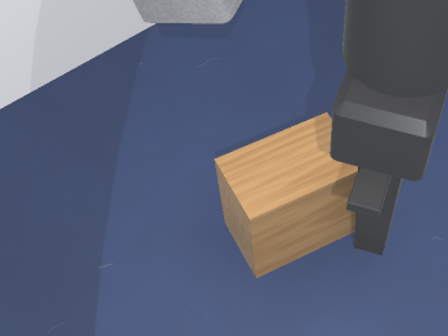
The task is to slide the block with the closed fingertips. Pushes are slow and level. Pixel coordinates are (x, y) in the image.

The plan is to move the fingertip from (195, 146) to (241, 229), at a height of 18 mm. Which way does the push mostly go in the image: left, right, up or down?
down

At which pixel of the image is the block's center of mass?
(290, 196)

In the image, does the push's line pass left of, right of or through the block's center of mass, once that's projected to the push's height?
Left of it

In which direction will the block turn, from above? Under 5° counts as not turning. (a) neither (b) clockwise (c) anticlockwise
c
